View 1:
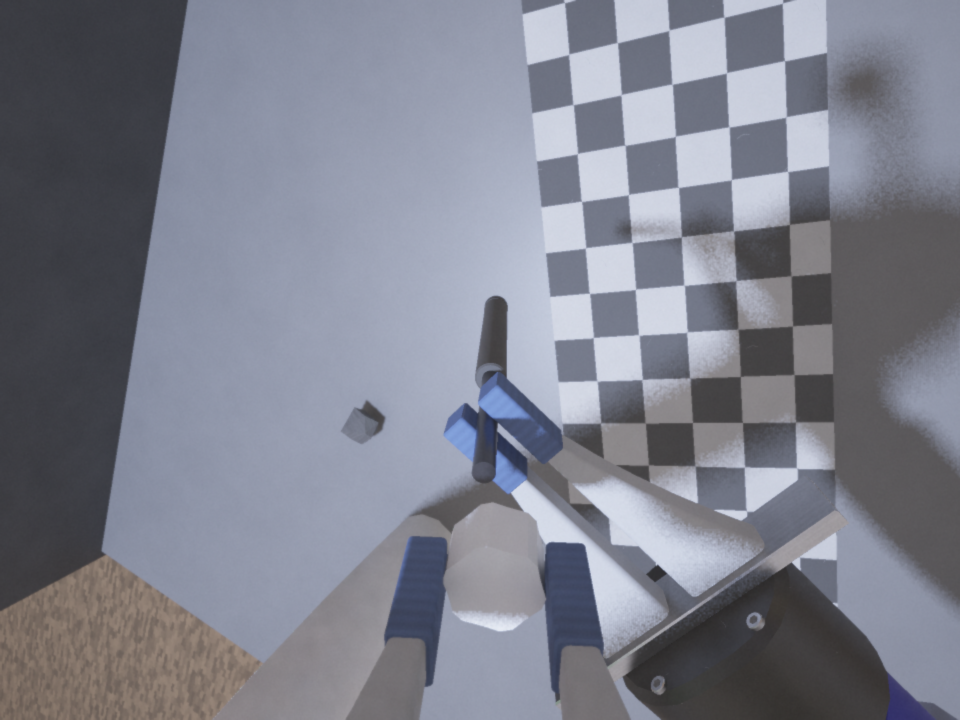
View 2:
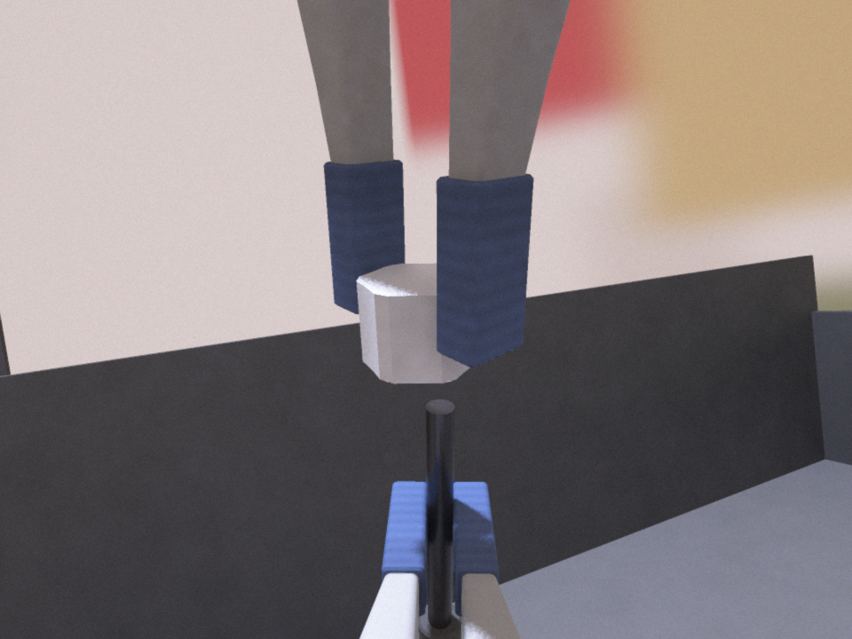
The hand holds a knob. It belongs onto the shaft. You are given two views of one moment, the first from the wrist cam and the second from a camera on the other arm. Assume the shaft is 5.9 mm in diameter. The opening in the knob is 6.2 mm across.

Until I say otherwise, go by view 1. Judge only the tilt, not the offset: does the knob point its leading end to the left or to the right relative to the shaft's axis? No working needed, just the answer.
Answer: Right
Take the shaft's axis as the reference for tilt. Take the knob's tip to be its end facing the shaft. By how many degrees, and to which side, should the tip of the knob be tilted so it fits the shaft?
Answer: 1.9° to the left
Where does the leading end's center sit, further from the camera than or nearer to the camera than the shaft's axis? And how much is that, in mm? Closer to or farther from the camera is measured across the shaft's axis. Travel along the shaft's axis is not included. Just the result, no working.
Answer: Further, 8 mm
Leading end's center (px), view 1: (497, 541)
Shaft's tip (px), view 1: (483, 472)
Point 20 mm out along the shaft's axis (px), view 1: (480, 522)
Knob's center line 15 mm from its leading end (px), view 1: (494, 589)
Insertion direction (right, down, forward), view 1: [0.04, -0.34, 0.94]
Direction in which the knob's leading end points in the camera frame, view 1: [0.08, -0.34, 0.94]
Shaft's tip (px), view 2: (440, 406)
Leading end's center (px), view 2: (421, 359)
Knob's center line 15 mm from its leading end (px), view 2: (418, 278)
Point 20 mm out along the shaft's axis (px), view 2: (440, 316)
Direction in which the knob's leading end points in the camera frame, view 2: [0.03, 0.94, 0.35]
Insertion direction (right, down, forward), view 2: [0.01, 0.93, 0.37]
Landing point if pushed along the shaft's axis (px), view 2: (422, 430)
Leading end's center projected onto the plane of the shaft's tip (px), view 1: (499, 503)
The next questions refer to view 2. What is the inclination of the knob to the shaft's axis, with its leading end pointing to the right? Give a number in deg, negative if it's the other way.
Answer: 1.3
